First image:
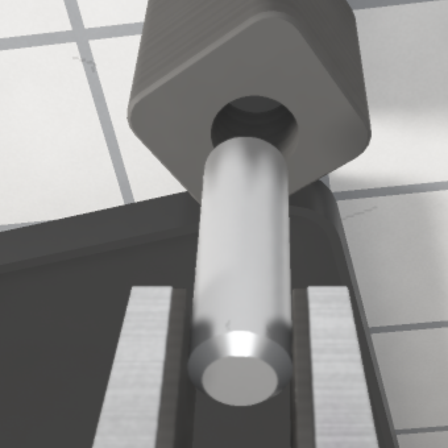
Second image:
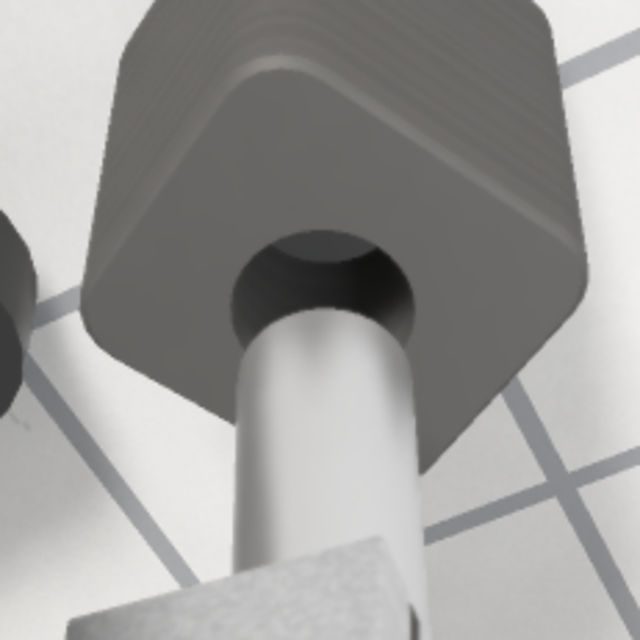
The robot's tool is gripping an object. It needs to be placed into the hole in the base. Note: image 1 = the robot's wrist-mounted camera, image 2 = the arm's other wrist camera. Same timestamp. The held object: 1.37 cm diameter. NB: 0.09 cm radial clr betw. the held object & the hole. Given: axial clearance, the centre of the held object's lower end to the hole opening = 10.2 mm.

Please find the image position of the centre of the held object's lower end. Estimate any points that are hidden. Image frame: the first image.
(246, 166)
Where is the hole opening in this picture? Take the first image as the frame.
(255, 135)
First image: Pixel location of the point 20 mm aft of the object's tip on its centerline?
(244, 242)
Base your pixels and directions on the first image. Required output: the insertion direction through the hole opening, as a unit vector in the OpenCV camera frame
[-0.01, -0.74, 0.67]
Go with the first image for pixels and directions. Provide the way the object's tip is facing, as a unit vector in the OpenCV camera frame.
[-0.01, -0.73, 0.69]
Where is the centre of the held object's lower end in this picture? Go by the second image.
(324, 369)
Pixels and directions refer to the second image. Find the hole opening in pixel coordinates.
(322, 312)
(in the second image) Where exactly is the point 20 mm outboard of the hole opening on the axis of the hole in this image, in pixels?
(320, 462)
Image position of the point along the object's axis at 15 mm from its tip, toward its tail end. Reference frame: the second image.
(327, 488)
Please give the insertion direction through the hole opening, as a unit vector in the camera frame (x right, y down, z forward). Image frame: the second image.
[-0.01, -0.74, 0.67]
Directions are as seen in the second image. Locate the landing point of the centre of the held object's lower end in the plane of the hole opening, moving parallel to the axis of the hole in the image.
(325, 296)
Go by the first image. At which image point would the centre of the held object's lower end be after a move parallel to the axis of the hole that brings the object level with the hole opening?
(247, 131)
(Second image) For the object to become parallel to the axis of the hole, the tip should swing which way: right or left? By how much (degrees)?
1° right
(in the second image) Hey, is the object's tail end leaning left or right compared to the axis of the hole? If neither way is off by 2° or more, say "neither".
neither
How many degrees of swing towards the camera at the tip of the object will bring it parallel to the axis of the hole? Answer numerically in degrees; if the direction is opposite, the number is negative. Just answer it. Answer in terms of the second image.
1
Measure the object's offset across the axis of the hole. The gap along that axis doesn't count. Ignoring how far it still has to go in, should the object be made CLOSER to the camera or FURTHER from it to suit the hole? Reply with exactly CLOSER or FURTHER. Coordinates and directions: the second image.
FURTHER
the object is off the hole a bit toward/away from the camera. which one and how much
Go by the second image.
toward, 1.5 mm
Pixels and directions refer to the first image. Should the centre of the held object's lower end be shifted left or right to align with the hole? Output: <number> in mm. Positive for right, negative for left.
1.4
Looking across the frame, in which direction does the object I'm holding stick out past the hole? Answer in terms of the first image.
To the left.
